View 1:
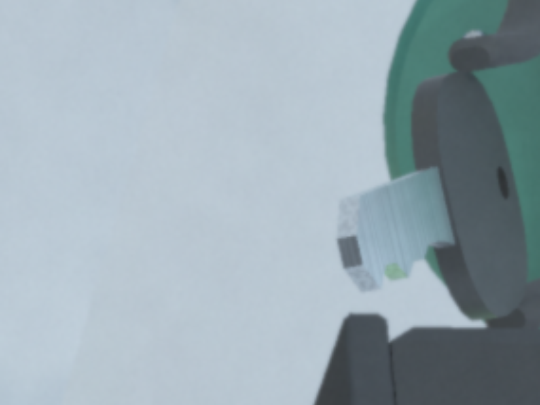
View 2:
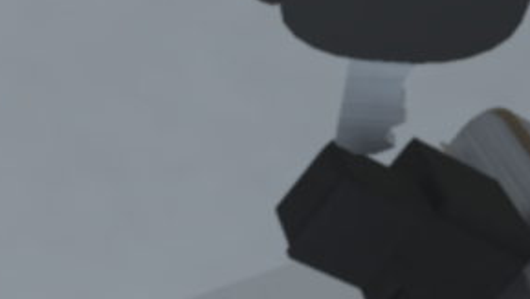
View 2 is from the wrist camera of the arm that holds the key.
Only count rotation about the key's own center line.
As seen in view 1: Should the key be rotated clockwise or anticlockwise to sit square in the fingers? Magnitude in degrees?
clockwise, 5°
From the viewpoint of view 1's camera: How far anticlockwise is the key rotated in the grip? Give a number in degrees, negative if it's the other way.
5
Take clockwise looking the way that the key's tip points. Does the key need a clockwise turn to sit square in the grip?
no
